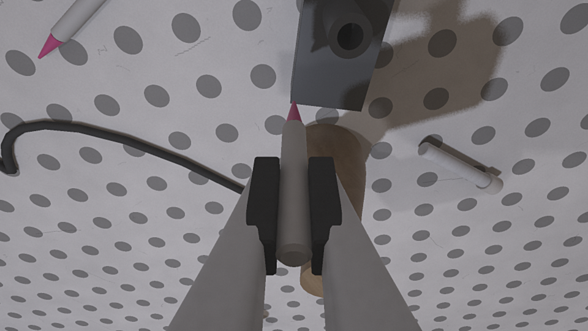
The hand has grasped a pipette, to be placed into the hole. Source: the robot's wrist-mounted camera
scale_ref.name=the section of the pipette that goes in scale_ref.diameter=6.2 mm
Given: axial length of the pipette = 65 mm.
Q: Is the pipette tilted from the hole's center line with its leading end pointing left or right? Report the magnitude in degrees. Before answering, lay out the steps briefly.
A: Leading end at (294, 102)
50 mm back along its center line: (294, 203)
If it were straight, that would be at (293, 203)
The difference has a component of 0.9 px right
At about 4.29 px/mm, that's 0.9 / 4.29 = 0.2 mm
Its rear end leans asin(0.2 / 50) = 0° that way
=> 0°
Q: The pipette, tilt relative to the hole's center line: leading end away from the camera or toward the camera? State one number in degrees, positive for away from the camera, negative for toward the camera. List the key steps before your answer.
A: If it were straight, the pipette would be seen about 27° from end-on
It's seen about 27° from end-on
Its rear end leans 27 - 27 = 0°
=> 0
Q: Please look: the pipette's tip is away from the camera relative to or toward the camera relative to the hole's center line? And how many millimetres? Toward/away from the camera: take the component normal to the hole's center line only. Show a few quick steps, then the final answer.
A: Leading end at (294, 102), hole at (350, 36)
Gap along the axis ≈ 1.8 mm
Pushed straight in, it lands at (294, 99)
Its miss has a component of 50.5 px away from the camera
Scale that way ≈ 2.84 px/mm
Offset = 50.5 / 2.84 = 17.8 mm
=> away, 17.8 mm
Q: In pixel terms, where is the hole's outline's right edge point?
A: (363, 34)
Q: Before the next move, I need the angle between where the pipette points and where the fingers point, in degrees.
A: 0°
